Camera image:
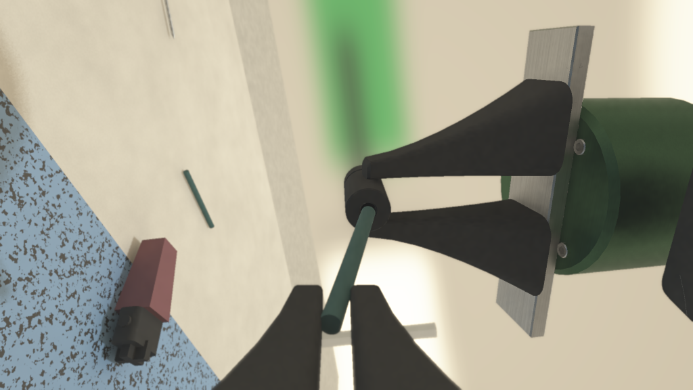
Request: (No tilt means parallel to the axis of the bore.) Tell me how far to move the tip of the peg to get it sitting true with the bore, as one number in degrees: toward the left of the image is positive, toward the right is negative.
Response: 11°
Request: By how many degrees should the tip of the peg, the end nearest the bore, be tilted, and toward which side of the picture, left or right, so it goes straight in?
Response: 11° to the left
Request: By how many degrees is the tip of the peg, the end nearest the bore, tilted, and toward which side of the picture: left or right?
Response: 11° to the right
